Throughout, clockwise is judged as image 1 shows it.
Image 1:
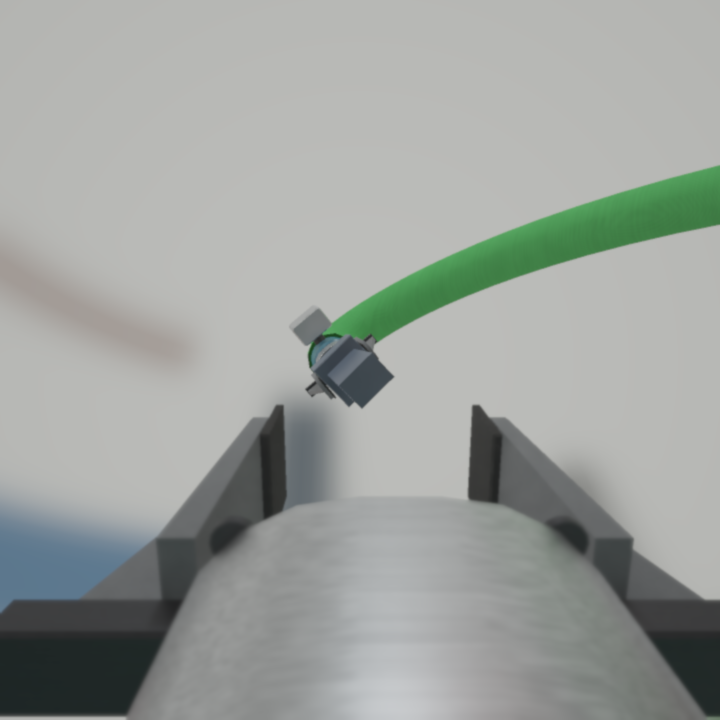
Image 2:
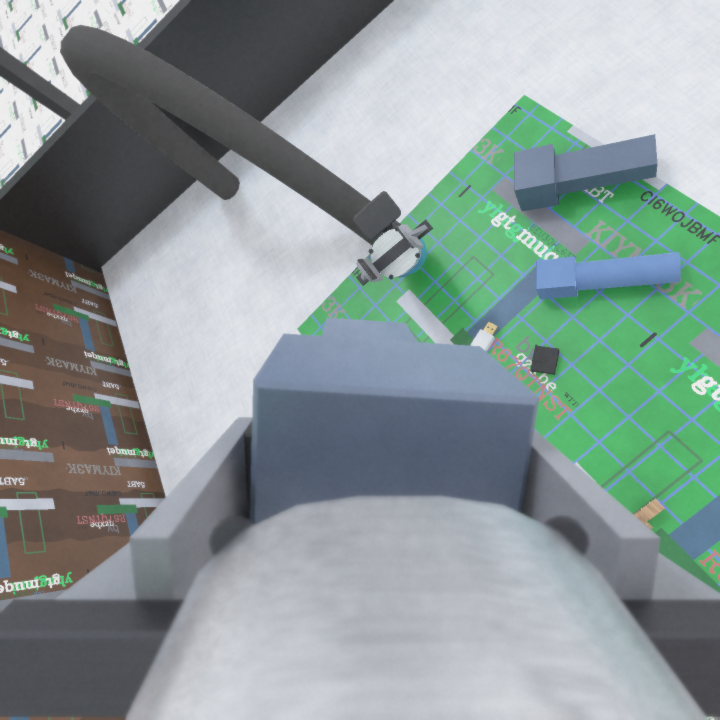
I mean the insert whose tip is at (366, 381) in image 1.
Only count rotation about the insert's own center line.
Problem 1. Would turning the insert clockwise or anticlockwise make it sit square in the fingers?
clockwise
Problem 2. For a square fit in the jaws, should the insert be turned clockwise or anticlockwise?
clockwise
